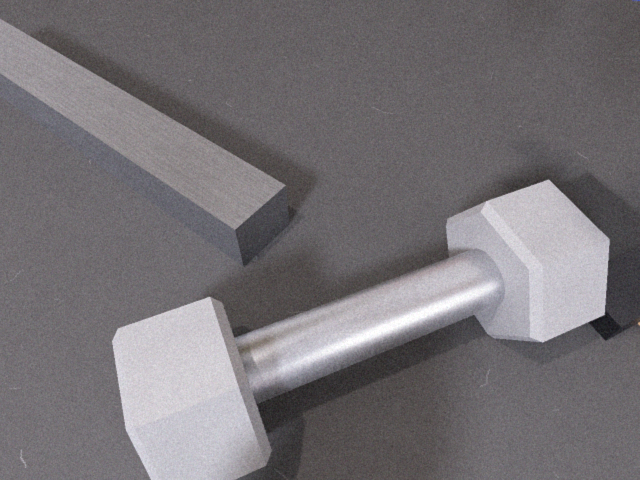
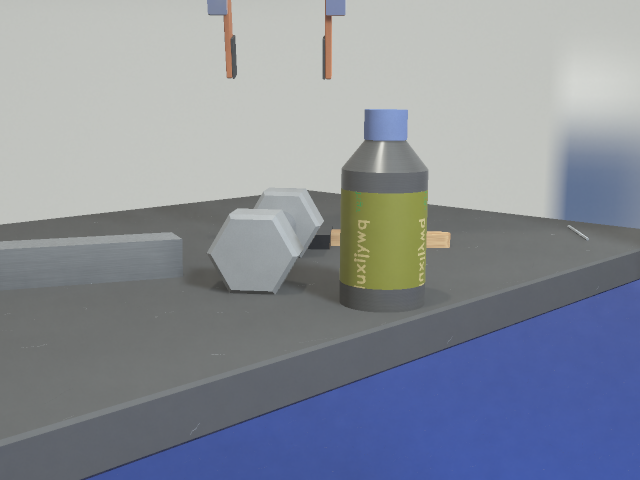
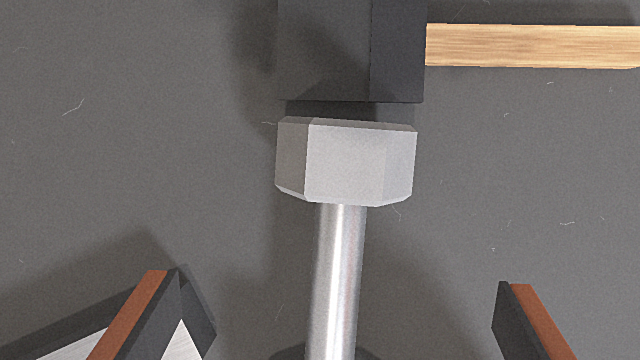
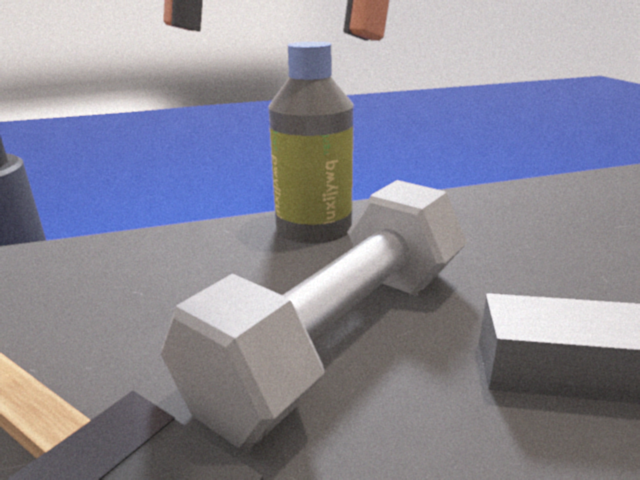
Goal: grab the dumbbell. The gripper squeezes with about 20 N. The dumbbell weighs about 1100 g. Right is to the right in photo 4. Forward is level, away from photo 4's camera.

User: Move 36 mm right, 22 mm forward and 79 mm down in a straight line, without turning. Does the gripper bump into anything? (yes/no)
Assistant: no
